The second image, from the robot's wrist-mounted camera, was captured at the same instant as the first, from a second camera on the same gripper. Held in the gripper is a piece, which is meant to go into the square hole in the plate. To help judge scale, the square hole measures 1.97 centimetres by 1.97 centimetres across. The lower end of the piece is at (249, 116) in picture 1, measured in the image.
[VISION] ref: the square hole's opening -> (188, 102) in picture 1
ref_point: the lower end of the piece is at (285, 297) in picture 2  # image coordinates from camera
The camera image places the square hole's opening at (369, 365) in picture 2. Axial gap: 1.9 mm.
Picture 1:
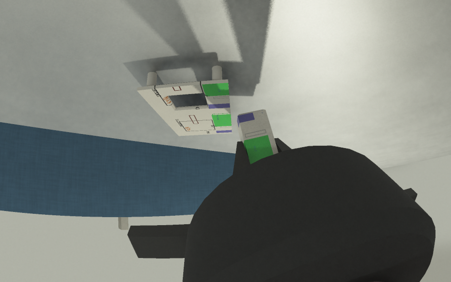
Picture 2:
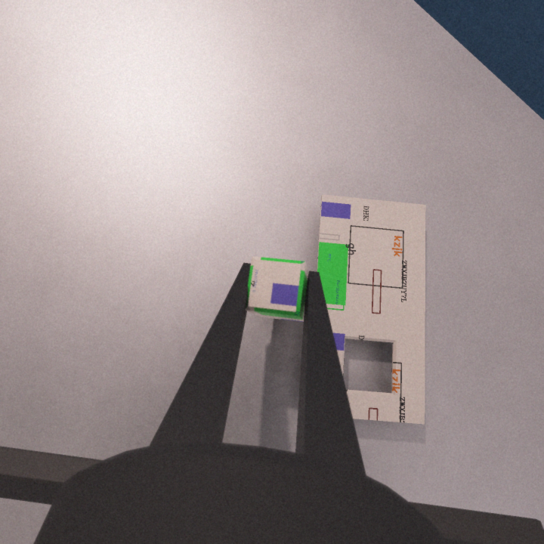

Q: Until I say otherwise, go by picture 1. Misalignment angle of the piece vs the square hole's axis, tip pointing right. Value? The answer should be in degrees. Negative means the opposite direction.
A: -10.8
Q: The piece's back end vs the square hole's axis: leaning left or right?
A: right
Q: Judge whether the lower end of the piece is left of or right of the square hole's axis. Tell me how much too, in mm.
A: right, 36.2 mm
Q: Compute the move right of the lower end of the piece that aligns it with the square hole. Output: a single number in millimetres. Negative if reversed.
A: -36.2
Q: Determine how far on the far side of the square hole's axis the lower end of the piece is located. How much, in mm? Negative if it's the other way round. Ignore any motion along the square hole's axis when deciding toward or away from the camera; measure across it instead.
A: 22.0
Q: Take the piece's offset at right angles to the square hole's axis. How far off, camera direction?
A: 22.0 mm too far from the camera.
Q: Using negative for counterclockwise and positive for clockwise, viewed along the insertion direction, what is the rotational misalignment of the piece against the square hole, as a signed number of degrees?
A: +2.6°
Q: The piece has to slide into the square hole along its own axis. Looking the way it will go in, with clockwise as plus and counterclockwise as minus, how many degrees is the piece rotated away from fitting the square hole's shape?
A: +2.6°
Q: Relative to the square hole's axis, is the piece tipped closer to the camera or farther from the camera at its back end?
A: closer
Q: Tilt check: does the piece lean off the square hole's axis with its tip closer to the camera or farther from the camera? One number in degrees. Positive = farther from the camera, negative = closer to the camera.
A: 2.6
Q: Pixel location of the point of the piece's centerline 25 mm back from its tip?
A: (260, 153)
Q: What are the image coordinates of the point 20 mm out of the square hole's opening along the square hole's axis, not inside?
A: (188, 137)
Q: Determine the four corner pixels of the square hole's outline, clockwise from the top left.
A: (166, 96), (203, 93), (208, 107), (175, 109)
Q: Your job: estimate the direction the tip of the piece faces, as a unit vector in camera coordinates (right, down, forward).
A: [-0.23, -0.94, 0.27]
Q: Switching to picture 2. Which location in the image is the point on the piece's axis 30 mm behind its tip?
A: (276, 287)
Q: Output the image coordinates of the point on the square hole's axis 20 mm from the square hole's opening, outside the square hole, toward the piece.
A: (385, 367)
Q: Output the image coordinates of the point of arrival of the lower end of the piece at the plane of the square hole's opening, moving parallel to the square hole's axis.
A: (285, 298)
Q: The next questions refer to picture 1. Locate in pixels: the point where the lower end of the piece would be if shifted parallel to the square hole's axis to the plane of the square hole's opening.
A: (249, 113)
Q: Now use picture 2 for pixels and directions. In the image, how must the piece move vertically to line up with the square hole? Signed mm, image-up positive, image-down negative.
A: -26.6 mm
